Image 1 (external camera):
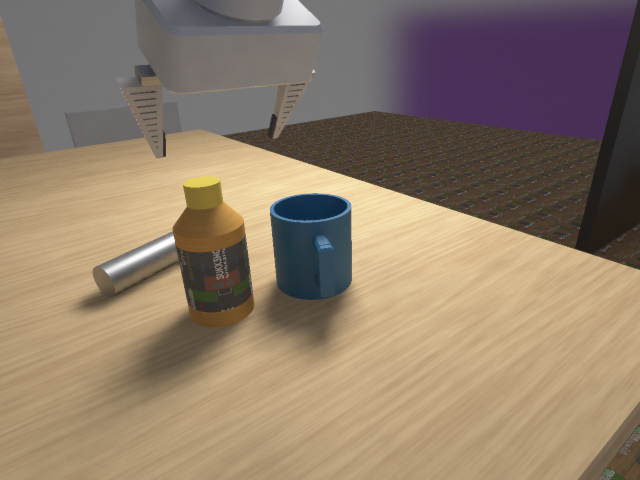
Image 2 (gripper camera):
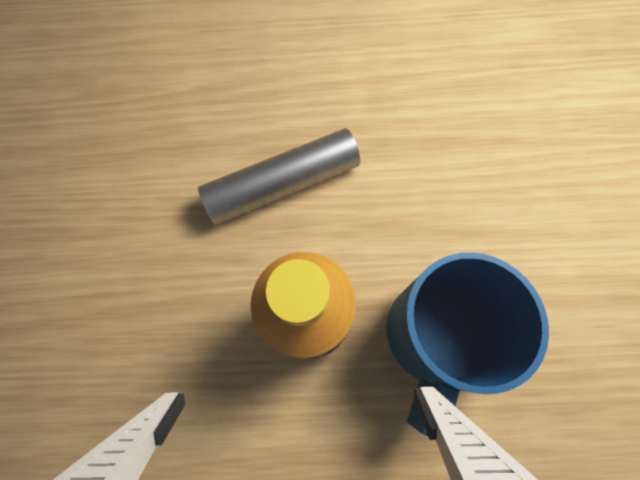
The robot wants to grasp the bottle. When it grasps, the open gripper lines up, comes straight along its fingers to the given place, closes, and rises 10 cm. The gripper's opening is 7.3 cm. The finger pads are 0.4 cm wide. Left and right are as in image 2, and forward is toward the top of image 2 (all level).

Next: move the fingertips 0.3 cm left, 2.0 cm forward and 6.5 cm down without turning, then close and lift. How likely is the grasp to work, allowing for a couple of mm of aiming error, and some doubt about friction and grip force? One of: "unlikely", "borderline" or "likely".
unlikely
